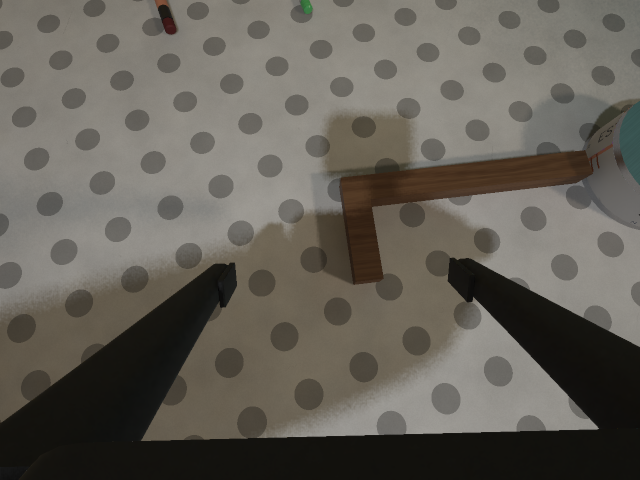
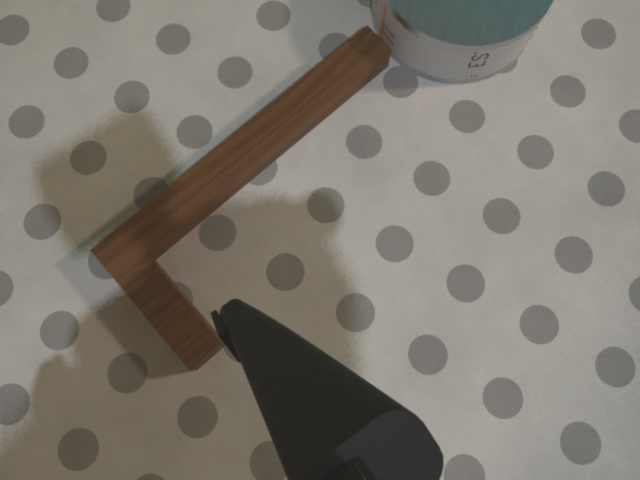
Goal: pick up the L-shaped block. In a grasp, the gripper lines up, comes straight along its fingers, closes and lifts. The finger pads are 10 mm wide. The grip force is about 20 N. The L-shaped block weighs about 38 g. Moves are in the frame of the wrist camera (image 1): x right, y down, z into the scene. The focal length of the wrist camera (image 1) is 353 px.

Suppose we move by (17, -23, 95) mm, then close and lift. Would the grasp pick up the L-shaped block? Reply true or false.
true

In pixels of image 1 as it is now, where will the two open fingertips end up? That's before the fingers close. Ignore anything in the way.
(295, 226) and (422, 223)

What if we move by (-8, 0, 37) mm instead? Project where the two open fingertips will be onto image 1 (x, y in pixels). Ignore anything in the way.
(237, 266) and (405, 263)

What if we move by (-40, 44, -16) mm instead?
(112, 405) and (352, 399)
